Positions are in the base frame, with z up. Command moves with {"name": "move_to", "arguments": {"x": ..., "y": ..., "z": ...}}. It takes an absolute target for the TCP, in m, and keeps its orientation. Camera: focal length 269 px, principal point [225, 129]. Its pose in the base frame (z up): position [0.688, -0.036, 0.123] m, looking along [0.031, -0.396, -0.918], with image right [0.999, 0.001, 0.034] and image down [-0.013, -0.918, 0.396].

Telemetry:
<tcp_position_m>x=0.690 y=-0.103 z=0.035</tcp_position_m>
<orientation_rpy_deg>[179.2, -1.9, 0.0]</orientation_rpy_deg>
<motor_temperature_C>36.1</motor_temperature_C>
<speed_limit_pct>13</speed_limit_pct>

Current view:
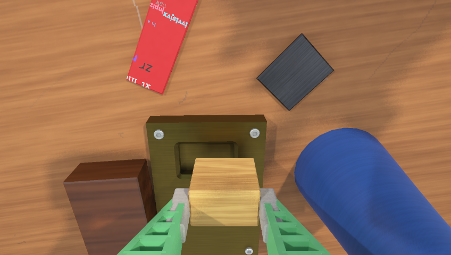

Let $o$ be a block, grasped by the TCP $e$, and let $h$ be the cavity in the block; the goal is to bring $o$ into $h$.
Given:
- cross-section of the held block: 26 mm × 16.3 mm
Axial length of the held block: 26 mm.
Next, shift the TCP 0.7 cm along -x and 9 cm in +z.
{"name": "move_to", "arguments": {"x": 0.683, "y": -0.103, "z": 0.125}}

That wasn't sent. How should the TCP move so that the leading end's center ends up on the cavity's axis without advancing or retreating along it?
{"name": "move_to", "arguments": {"x": 0.682, "y": -0.101, "z": 0.035}}
